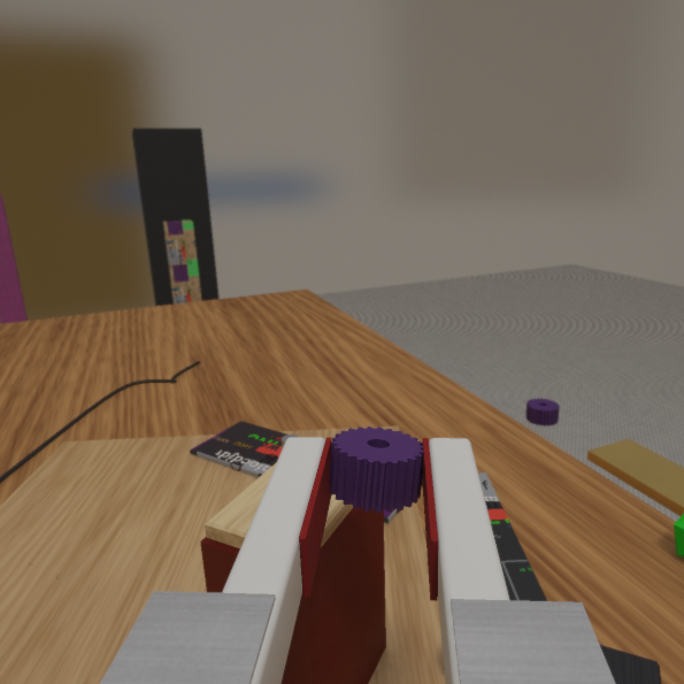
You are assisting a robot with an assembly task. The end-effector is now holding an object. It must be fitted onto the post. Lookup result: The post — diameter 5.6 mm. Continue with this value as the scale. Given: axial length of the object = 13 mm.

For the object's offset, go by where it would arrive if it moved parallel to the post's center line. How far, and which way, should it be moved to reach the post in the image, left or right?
24.2 mm left
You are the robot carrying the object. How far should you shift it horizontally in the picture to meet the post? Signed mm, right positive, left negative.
-24.2 mm
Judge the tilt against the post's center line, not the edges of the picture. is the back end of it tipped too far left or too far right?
right
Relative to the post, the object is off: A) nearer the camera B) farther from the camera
A
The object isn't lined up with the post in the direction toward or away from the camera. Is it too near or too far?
Too near
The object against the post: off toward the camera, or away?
toward the camera
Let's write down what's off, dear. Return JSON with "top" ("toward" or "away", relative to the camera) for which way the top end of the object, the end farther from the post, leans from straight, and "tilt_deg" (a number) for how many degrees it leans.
{"top": "away", "tilt_deg": 6}
